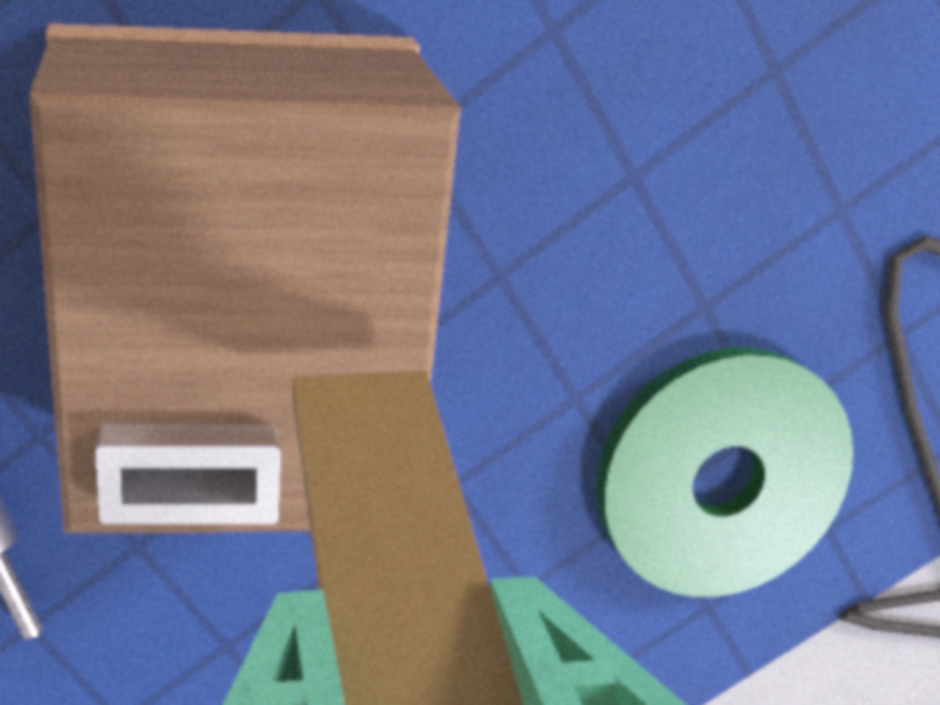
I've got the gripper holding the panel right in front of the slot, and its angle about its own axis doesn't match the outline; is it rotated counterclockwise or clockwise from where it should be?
It's rotated 4° counterclockwise from where it should be.
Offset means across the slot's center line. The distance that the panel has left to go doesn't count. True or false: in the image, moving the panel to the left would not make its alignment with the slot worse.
True
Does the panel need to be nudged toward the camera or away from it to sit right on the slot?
Away from it
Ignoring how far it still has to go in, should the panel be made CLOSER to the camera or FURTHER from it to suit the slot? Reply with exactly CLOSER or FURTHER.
FURTHER
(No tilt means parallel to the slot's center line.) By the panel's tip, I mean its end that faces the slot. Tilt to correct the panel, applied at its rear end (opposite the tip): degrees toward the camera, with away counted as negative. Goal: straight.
7°
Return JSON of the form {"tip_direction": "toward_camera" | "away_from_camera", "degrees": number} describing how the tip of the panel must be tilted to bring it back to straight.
{"tip_direction": "away_from_camera", "degrees": 7}
